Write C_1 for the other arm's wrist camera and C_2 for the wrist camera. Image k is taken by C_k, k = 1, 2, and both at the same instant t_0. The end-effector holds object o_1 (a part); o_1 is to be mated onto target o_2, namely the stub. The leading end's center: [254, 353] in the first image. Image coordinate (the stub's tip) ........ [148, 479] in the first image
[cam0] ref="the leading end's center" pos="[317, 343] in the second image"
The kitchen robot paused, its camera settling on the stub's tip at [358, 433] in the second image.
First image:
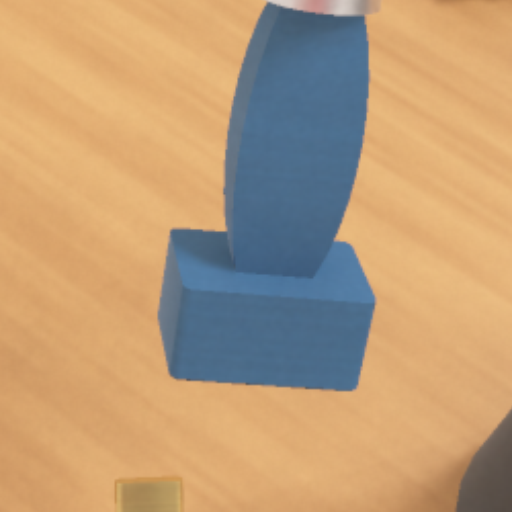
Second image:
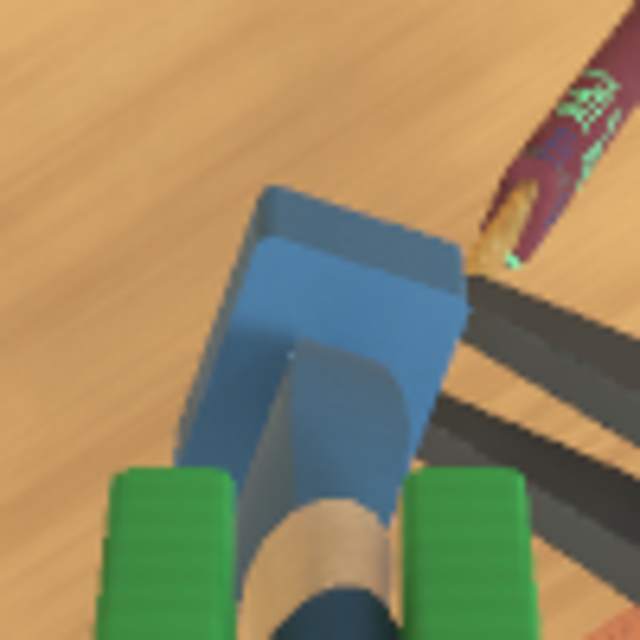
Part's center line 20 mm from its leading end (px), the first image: [290, 157]
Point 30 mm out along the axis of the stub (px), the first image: [143, 159]
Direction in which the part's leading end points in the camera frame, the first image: [-0.13, 0.87, 0.47]
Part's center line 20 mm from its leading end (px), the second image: [317, 477]
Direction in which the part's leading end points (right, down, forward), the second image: [0.00, -0.41, 0.91]
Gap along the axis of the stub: 11.1 mm
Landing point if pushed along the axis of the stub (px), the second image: [370, 278]
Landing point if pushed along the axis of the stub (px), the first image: [254, 465]
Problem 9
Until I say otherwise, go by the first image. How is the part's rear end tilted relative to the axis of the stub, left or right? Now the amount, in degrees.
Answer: 8.7° right
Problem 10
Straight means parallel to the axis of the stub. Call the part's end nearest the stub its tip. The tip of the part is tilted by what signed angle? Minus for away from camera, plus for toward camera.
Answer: -15.1°
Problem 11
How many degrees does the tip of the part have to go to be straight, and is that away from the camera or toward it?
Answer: 15.1°, toward the camera
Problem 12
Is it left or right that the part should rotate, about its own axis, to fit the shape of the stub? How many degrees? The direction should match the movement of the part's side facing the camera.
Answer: 1.4° left
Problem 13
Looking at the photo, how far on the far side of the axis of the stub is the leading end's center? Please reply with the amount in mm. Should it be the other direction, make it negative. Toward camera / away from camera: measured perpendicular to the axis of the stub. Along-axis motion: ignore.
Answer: 4.1
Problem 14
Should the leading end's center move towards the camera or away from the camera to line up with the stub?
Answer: Towards
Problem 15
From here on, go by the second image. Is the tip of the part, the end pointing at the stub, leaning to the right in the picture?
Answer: No
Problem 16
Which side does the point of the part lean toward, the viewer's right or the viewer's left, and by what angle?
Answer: The viewer's left, 17.3°
